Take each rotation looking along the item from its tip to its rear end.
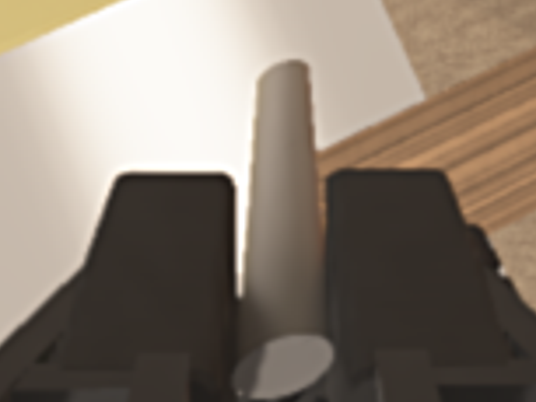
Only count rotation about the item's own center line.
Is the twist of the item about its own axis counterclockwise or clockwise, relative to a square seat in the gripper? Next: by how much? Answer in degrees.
Clockwise, 21°
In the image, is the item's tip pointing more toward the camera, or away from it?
Away
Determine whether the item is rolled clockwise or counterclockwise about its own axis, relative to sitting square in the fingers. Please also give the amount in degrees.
Clockwise, 21°
